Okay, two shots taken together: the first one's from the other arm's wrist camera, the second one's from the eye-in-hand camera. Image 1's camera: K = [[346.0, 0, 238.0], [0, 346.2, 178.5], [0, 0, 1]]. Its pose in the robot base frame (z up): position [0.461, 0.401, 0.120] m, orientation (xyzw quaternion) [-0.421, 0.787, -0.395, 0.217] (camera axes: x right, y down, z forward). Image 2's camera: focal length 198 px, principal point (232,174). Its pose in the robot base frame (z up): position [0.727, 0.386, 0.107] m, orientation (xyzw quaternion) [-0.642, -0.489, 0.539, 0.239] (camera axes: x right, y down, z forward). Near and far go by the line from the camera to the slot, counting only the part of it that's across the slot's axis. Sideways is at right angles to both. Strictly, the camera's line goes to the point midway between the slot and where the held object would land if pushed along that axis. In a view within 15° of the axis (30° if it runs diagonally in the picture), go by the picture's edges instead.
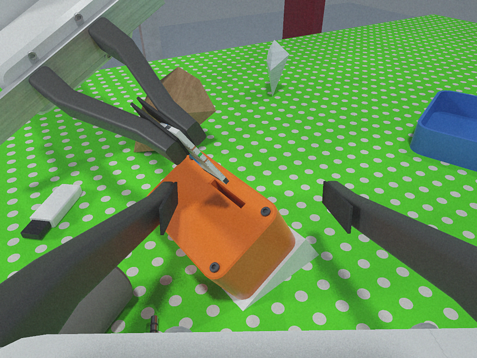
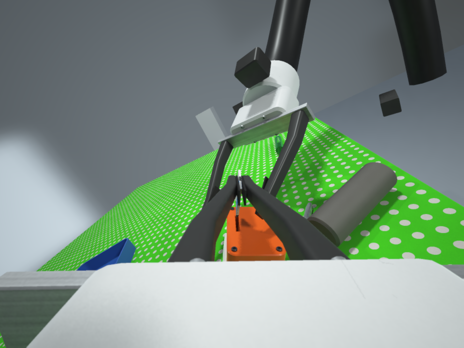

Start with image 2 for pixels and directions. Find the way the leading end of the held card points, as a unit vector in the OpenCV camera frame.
[-0.07, 0.79, 0.61]
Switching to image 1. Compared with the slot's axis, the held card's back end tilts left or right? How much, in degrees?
6 degrees left
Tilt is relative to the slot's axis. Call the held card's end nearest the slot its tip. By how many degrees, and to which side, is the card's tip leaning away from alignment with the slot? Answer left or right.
6 degrees, right
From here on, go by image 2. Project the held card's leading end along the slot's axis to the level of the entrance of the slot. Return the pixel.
(236,221)
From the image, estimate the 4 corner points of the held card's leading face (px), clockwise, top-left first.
(235,196), (237,196), (238,217), (235,217)
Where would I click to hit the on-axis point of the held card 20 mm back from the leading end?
(238,189)
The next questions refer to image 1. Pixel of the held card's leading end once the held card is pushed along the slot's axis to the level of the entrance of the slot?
(229,192)
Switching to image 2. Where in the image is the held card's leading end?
(236,206)
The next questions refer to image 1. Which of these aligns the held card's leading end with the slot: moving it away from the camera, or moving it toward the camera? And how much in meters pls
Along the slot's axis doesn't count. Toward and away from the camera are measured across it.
0.0015 m away
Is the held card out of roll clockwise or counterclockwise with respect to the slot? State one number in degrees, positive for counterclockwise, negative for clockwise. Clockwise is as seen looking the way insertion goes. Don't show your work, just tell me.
0
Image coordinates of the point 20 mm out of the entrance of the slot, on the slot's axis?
(208,170)
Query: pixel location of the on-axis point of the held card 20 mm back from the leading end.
(187,146)
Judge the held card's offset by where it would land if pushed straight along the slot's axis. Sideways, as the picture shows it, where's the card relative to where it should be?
Too far right
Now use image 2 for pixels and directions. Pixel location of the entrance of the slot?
(237,222)
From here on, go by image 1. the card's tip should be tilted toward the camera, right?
no
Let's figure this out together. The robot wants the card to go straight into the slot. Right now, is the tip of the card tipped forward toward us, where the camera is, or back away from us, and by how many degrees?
Forward toward us, 18 degrees.
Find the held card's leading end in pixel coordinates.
(216,175)
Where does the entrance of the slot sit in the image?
(226,192)
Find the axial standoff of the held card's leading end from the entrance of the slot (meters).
0.0157
